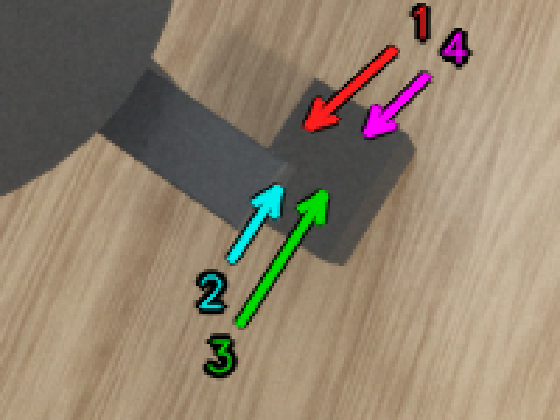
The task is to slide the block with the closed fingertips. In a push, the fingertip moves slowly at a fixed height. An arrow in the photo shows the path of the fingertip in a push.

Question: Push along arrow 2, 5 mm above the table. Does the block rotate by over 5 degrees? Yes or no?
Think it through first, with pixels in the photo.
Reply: The push goes from (231, 259) to (277, 190).
In the photo, it goes mostly up.
The center of mass is at (330, 175). Projected to the push's height, it's at (337, 180).
The push's line passes left of the center of mass.
Pushing up, left of the center of mass, turns it clockwise.
Answer: Yes
